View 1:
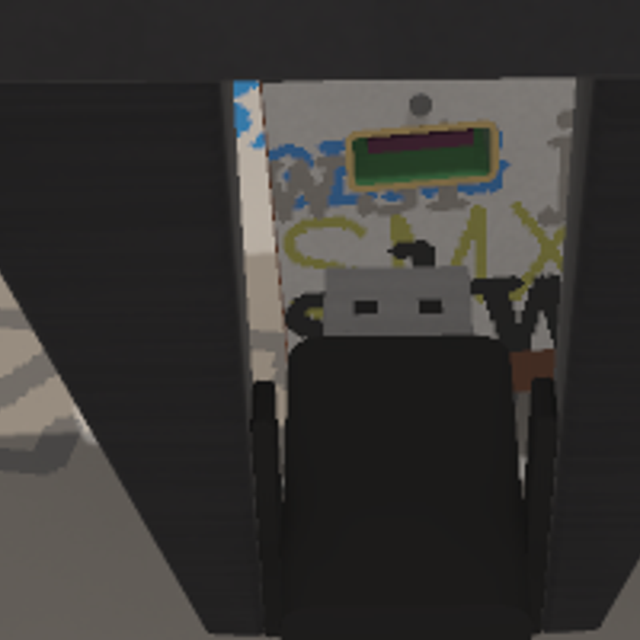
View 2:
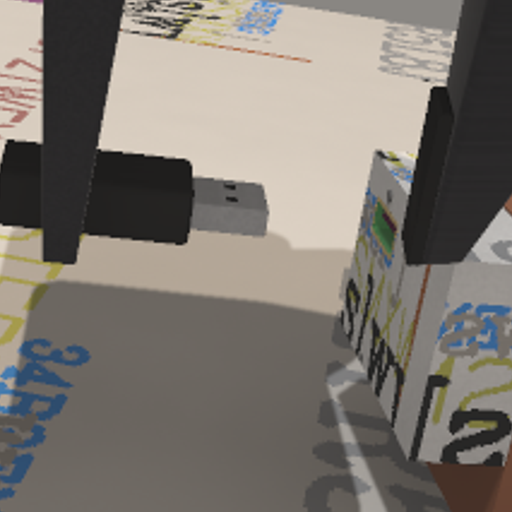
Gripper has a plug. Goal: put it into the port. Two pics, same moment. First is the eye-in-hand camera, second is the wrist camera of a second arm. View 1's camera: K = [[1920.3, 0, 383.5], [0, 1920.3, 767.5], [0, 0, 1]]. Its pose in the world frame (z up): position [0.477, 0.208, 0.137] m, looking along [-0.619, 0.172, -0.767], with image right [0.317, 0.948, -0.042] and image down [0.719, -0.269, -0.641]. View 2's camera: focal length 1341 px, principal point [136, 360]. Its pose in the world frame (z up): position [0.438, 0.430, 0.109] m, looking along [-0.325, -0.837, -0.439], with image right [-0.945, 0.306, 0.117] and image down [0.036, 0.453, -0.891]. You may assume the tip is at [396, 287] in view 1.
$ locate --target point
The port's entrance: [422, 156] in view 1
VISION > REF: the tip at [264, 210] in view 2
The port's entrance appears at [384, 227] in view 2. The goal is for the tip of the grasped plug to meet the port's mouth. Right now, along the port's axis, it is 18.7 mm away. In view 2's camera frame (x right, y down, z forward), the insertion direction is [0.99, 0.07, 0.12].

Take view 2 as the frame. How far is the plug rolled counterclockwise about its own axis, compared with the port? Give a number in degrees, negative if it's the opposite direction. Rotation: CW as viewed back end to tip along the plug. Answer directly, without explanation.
-2
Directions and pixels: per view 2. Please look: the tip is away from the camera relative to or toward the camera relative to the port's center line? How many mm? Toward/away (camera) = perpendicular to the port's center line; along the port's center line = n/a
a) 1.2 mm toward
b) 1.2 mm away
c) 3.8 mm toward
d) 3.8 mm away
d
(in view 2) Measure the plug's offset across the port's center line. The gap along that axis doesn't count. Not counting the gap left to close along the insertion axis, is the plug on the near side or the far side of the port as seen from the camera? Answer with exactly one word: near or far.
far
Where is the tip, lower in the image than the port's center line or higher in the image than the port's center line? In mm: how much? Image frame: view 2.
Higher, 1.1 mm
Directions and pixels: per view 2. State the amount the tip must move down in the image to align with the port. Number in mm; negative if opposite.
+1.1
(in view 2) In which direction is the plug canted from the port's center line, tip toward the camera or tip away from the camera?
Toward
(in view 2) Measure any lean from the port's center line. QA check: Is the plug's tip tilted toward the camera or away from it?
The tip is tilted 4° toward the camera.
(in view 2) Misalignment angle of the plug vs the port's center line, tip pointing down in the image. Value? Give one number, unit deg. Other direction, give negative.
+1
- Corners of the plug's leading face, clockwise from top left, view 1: [324, 265], [469, 264], [467, 309], [325, 310]
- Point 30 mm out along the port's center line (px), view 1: [457, 366]
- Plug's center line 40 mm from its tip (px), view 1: [405, 632]
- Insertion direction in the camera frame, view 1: [-0.08, -0.76, 0.64]
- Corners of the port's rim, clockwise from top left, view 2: [378, 199], [396, 227], [390, 257], [372, 228]
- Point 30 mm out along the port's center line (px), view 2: [196, 211]
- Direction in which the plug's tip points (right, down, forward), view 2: [0.99, 0.10, 0.05]
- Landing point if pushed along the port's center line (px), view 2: [378, 220]
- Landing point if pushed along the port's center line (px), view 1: [378, 162]
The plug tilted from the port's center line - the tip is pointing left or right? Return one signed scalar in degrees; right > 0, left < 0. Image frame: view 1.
+4
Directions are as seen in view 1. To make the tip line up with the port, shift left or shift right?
Right
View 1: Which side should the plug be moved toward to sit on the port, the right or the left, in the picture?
right
